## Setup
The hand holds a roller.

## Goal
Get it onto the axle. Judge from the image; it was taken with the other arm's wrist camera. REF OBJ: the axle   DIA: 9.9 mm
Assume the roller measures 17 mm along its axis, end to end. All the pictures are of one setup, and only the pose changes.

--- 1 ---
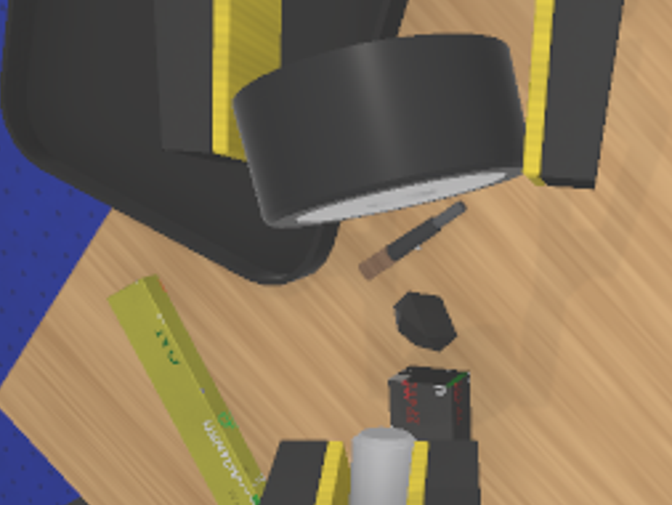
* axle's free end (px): (385, 433)
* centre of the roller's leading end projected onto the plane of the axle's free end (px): (390, 431)

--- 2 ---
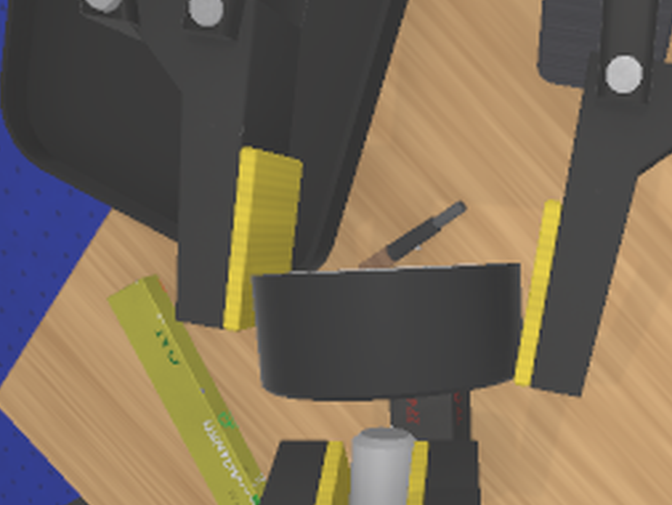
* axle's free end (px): (385, 433)
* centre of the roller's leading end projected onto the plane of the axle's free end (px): (393, 429)

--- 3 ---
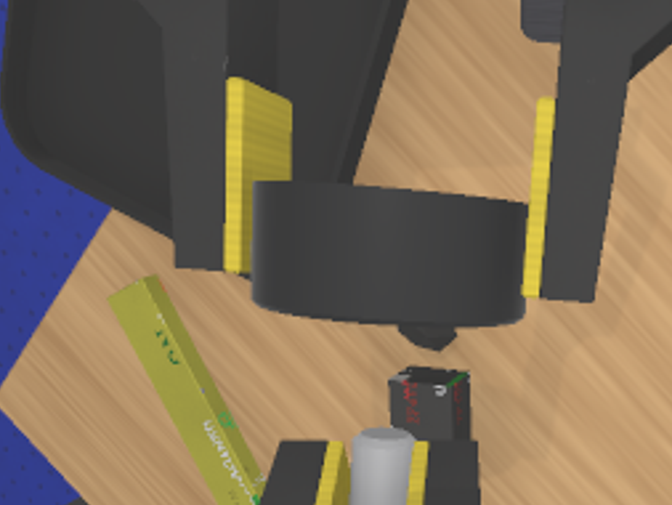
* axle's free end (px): (385, 433)
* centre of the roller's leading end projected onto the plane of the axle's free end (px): (385, 433)

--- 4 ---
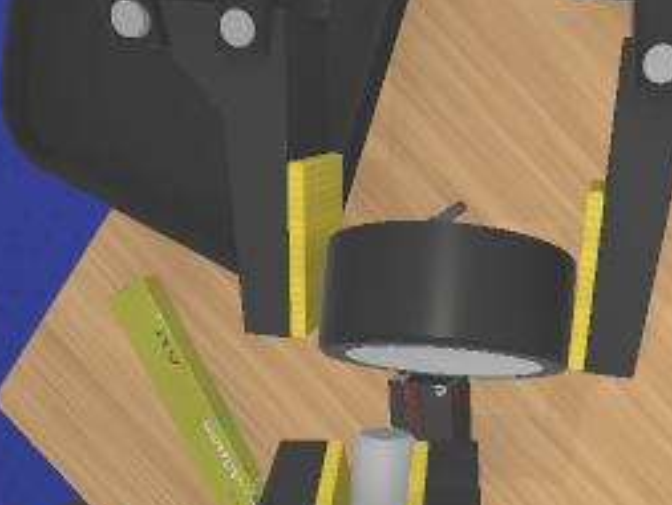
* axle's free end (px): (385, 433)
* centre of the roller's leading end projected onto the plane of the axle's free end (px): (441, 427)

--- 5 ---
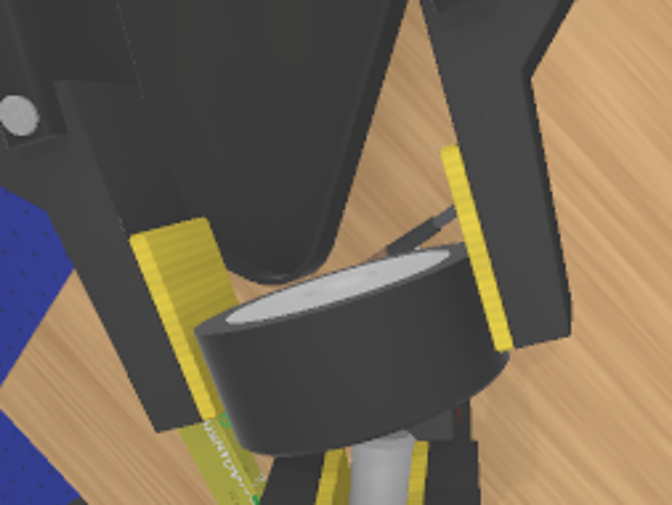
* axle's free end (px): (385, 433)
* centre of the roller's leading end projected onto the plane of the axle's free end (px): (375, 443)

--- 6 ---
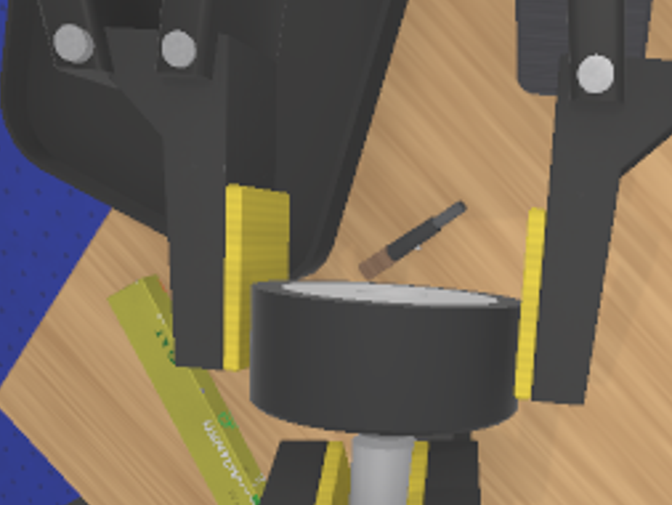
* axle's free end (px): (385, 433)
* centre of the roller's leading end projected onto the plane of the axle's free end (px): (385, 433)

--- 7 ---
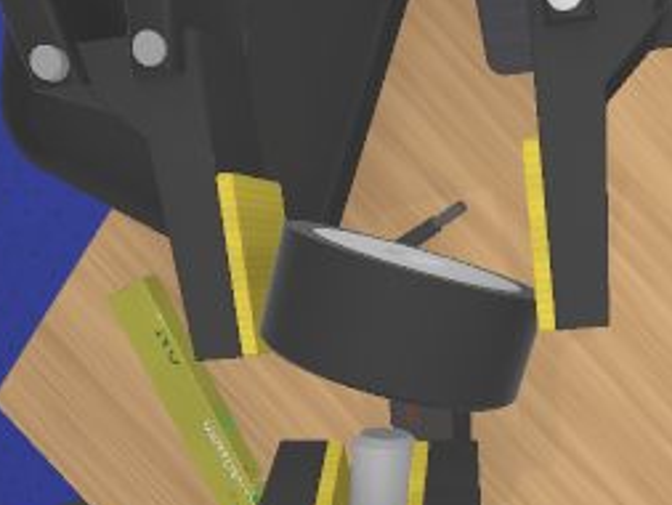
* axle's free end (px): (385, 433)
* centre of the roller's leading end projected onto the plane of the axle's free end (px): (387, 430)
